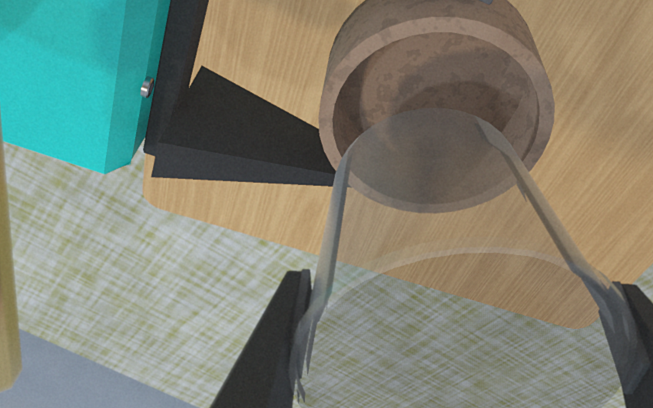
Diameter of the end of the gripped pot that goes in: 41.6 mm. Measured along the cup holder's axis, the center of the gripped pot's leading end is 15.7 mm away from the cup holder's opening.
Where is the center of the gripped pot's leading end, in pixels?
[426, 191]
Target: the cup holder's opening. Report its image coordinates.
[434, 128]
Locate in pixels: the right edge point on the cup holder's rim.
[539, 120]
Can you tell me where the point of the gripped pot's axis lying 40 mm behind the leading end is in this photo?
[452, 332]
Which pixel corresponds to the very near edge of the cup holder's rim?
[429, 32]
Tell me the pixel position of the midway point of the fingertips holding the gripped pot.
[456, 289]
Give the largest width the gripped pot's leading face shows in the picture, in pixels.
187 px
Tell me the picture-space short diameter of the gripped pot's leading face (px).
149 px
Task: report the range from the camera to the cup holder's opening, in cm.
13.7 cm
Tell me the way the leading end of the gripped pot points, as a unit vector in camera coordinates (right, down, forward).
[-0.02, -0.61, 0.79]
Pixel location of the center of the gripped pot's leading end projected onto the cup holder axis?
[437, 170]
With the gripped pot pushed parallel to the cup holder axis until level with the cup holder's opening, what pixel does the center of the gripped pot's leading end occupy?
[424, 148]
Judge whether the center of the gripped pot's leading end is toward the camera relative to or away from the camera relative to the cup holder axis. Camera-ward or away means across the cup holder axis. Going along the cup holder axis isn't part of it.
Away
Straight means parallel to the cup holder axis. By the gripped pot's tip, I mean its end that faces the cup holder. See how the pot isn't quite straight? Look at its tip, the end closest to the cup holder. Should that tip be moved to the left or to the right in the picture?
Right
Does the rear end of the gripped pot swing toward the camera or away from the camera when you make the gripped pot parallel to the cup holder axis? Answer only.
Away
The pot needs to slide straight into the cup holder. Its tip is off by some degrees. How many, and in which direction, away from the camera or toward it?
4 degrees, away from the camera.
